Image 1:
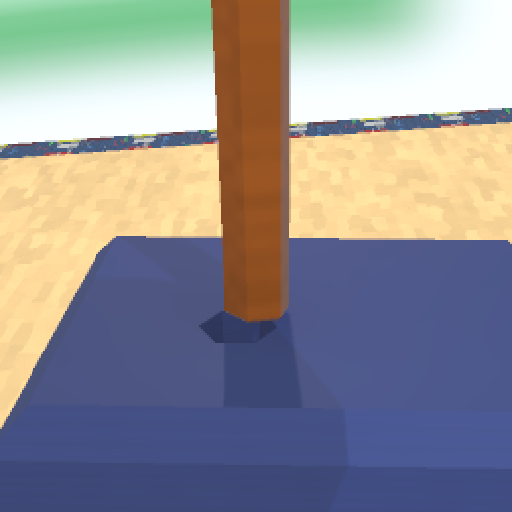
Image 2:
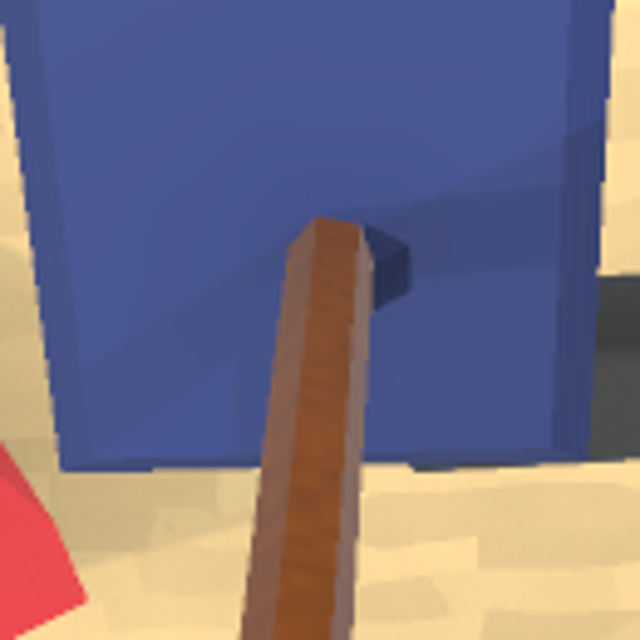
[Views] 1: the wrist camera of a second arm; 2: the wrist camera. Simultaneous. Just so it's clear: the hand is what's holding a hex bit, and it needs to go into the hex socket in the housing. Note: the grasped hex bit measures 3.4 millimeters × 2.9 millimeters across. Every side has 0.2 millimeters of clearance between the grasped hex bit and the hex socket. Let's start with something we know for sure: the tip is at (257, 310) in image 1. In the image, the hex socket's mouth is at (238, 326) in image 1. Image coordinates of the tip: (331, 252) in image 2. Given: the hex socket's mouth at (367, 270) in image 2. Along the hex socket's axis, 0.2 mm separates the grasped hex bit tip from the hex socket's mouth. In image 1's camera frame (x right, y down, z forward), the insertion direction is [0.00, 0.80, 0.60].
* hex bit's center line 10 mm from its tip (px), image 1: (253, 99)
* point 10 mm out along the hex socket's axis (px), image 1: (228, 112)
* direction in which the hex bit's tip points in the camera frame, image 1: [-0.01, 0.81, 0.58]
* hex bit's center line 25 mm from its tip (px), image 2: (296, 634)
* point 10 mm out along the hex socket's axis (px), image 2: (365, 400)
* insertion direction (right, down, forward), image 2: [0.07, -0.64, 0.77]
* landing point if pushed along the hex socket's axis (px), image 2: (331, 250)
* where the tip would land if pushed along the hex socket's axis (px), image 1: (257, 314)

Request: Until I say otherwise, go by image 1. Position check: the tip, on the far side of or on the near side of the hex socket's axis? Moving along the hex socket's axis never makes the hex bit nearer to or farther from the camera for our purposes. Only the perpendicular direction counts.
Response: far side

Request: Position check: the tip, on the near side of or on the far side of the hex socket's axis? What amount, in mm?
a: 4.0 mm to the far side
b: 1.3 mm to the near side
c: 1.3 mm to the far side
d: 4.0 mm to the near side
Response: c

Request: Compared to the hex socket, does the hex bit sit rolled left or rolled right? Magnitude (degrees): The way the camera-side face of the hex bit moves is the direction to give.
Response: right, 17°

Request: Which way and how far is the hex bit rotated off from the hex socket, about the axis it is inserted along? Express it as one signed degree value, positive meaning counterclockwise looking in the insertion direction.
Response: +17°
